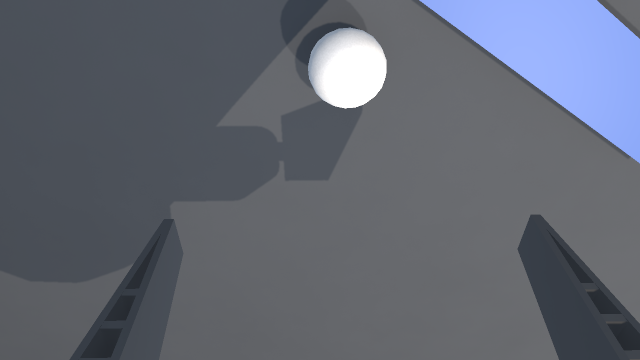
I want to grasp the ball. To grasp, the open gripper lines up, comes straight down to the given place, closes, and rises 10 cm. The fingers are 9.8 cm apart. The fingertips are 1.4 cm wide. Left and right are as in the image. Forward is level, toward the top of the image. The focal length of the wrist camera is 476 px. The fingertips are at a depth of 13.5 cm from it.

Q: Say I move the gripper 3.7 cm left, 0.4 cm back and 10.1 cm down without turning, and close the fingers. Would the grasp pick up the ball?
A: No.

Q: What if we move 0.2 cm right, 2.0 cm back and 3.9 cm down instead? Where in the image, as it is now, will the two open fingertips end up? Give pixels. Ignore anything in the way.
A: (215, 196) and (477, 193)
